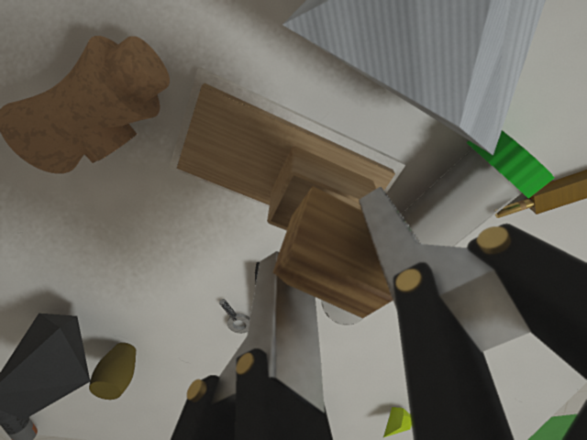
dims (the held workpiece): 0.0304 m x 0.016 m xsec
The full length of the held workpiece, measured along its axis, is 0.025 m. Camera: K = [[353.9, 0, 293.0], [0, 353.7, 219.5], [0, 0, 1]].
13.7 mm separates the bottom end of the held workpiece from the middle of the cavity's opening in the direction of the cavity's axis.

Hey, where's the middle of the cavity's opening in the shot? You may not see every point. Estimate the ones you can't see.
(325, 217)
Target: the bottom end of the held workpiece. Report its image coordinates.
(345, 220)
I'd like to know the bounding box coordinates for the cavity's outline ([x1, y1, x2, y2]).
[270, 175, 382, 253]
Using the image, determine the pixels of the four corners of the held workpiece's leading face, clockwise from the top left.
(314, 187), (397, 228), (372, 250), (296, 213)
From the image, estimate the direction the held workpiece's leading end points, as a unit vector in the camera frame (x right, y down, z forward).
[0.25, -0.73, 0.63]
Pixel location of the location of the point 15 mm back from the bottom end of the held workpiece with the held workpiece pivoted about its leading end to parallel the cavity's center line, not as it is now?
(351, 250)
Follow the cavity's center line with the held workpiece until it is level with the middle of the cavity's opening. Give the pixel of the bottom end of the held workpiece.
(341, 199)
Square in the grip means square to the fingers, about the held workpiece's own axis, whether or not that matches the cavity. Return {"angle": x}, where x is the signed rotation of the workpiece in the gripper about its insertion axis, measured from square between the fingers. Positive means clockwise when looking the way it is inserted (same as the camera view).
{"angle": -29}
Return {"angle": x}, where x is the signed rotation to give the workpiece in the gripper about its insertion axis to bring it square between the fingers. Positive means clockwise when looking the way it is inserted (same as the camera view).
{"angle": 29}
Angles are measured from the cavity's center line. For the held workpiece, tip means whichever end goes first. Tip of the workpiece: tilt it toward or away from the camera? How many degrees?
Away, 14°
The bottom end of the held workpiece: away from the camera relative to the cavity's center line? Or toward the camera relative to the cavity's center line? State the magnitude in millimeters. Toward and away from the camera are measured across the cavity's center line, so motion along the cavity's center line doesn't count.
Toward, 6.2 mm
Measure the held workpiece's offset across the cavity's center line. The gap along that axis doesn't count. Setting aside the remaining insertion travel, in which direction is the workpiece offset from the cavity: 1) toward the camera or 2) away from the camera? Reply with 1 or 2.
1
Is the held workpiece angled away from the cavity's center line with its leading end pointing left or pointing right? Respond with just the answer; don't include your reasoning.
Right
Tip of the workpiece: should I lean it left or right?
Left.
